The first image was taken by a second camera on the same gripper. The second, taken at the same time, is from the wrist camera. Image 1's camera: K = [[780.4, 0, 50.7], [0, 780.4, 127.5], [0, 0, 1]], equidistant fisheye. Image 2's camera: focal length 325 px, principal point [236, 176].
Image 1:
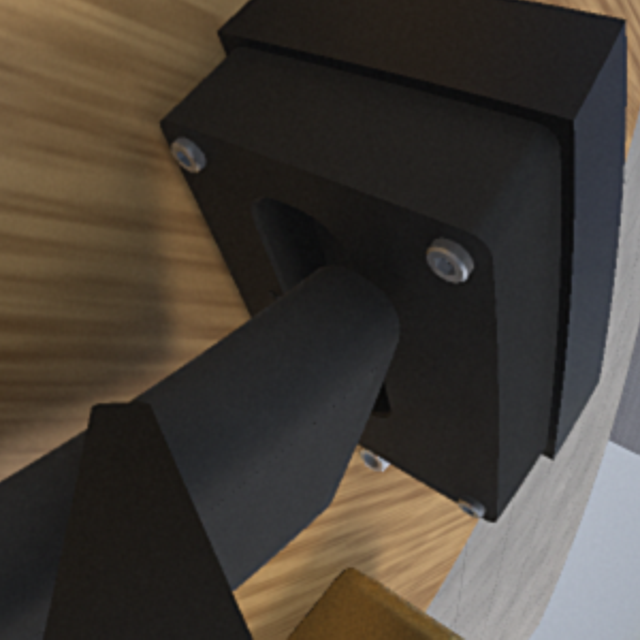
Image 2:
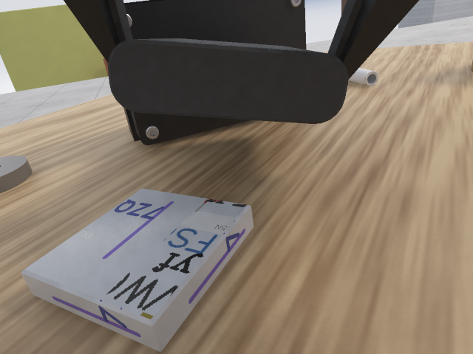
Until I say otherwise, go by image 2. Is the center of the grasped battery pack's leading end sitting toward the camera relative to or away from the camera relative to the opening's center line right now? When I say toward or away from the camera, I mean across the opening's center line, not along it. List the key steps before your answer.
Image 2: leading end at [230, 62], opening at [213, 77]
Image 1: leading end at [326, 401], opening at [329, 323]
Let g be the gap along the axis, d the offset away from image 2's camera, and s the offset downward in image 2
s ≈ -7.5 mm
In image 2 it looks 5.1 mm out along the axis: 0.34 g + 0.94 d + 0.07 s = 5.1
In image 1 it looks 9.7 mm out along the axis: 0.93 g + 0.35 d + 0.06 s = 9.7
Solving: g = 10.0 mm, d = 2.4 mm
So: Away
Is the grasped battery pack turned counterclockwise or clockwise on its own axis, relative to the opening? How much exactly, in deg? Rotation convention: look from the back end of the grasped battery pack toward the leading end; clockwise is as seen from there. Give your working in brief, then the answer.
Across its leading end, its midline runs from [166, 58] to [293, 67]
Matched to the opening, that would run from [168, 71] to [293, 53]
So it's rolled about 12° clockwise
So: Clockwise, 12 degrees
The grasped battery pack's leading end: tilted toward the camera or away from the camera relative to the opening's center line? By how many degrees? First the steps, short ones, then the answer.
Leading end at [230, 62]
50 mm back along its center line: [229, 75]
If it were straight, that would be at [295, 73]
The difference has a component of 57.6 px toward the camera
At about 3.19 px/mm, that's 57.6 / 3.19 = 18.1 mm
Its back end leans asin(18.1 / 50) = 21° that way, so its leading end points away from the camera
So: Away, 21 degrees
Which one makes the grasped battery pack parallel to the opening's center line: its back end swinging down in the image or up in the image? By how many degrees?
Up, 5 degrees
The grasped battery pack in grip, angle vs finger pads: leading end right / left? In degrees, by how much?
0 degrees
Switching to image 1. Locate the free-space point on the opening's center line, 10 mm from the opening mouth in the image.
[290, 369]
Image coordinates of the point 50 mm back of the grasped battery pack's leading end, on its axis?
[71, 598]
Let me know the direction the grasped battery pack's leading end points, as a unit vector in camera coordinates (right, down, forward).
[0.80, -0.33, 0.50]
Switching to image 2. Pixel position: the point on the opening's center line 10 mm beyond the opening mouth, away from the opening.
[221, 80]
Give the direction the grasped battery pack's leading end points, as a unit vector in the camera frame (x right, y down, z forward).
[-0.01, -0.40, 0.92]
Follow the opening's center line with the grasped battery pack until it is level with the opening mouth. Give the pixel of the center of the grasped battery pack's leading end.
[222, 61]
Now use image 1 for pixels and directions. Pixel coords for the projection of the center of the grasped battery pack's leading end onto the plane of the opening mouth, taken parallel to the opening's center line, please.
[363, 355]
